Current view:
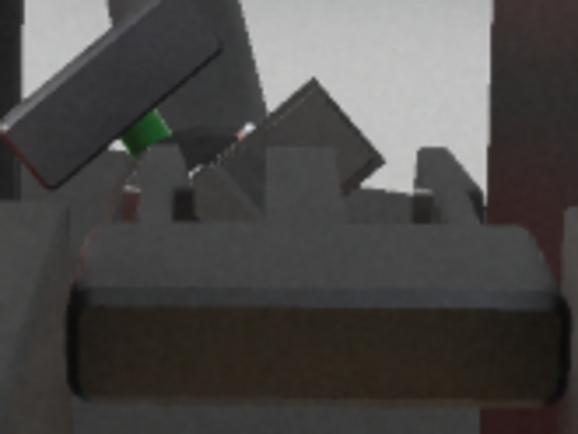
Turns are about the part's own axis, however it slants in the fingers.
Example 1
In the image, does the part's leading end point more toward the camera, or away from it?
Away
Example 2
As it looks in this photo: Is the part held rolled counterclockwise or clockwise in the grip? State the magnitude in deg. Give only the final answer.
0°
